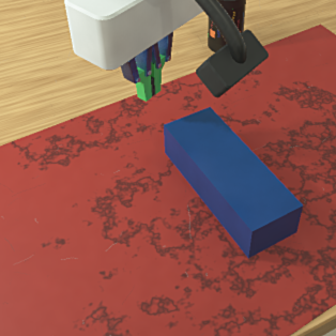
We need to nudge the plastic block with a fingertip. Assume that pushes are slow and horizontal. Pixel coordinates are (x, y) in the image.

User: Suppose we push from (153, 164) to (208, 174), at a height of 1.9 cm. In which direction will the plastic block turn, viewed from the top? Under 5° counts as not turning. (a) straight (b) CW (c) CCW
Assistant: b
